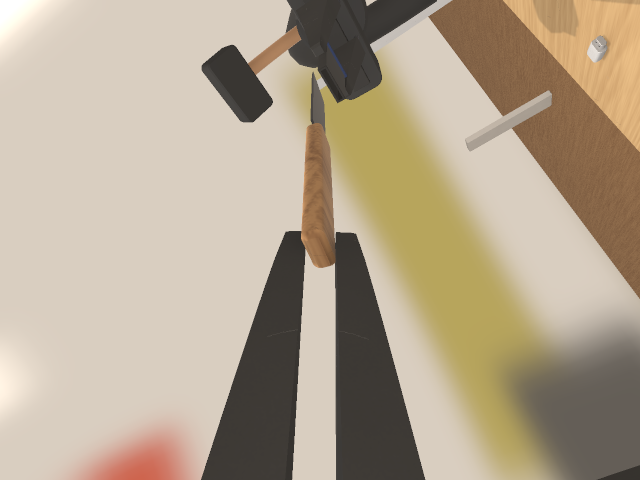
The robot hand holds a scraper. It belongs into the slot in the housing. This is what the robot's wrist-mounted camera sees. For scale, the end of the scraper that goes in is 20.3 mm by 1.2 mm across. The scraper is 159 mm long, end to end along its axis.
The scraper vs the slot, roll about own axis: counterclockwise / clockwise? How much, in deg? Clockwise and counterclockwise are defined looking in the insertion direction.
12° clockwise

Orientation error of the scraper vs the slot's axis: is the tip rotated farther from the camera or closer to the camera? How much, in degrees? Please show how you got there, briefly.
If it were straight, the scraper would be seen about 21° from end-on
It's seen about 19° from end-on
Its back end leans 21 - 19 = 2° closer to the camera, so its tip points farther from the camera
So: 2° farther

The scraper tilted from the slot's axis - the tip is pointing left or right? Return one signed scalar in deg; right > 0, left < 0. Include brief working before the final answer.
Tip at x=318, y=87
50 mm back along its center line: x=318, y=119
If it were straight, that would be at x=315, y=121
The difference has a component of 2.6 px right
At about 1.86 px/mm, that's 2.6 / 1.86 = 1.4 mm
Its back end leans asin(1.4 / 50) = 2° that way, so its tip points left
So: -2

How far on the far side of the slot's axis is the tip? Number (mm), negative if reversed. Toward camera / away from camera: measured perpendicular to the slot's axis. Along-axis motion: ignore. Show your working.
Tip at x=318, y=87, slot at x=332, y=84
Gap along the axis ≈ 9.4 mm
Pushed straight in, it lands at x=318, y=81
Its miss has a component of 2.6 px closer to the camera
Scale that way ≈ 1.54 px/mm
Offset = 2.6 / 1.54 = 1.7 mm
So: -1.7

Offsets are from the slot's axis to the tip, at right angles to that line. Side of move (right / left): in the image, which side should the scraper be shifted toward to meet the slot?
Right

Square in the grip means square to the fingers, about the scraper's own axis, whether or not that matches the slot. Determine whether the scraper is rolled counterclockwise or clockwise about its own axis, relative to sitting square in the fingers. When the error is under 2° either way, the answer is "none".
counterclockwise

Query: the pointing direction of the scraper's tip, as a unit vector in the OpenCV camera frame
[-0.01, -0.62, 0.79]
